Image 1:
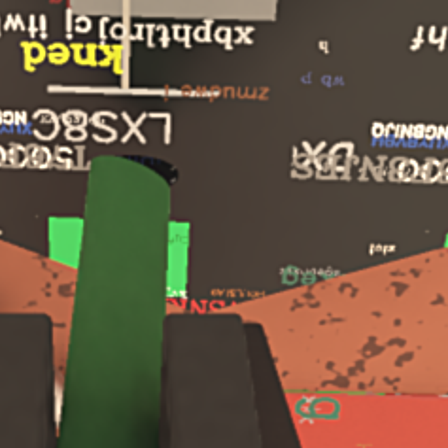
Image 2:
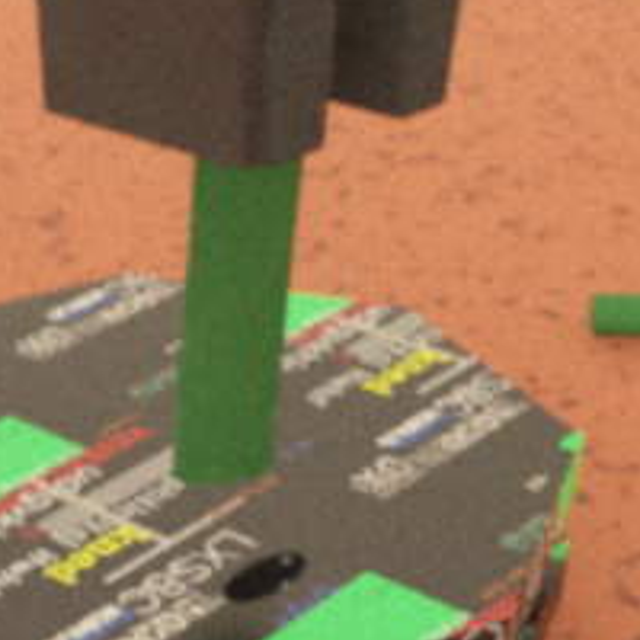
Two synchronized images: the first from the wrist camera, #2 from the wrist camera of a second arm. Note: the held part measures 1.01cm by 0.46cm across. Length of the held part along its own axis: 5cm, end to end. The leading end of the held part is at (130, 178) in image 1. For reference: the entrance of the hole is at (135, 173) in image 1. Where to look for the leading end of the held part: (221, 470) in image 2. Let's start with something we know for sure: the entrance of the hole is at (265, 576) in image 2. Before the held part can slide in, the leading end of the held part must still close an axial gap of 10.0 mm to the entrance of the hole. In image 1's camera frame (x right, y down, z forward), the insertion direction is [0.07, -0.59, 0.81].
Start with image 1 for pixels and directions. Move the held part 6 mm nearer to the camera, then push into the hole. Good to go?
Not yet. That move goes the wrong way. Tilt the held part's rear end 5° nearer to the camera, pivoting on its tip. Turn it 27° anticlockwise, as seen from its rear end. Shift the held part 6 mm further from the camera. Then guide it straight in.
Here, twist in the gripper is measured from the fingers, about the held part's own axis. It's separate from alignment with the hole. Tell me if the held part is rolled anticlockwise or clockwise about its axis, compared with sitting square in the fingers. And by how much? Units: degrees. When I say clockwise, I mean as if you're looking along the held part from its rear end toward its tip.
27° clockwise
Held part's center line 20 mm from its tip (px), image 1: (121, 297)
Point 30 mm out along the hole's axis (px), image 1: (120, 326)
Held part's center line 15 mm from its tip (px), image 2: (233, 331)
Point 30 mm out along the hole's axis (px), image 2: (269, 291)
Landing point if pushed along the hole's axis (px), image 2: (221, 557)
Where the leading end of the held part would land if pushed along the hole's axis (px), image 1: (135, 134)
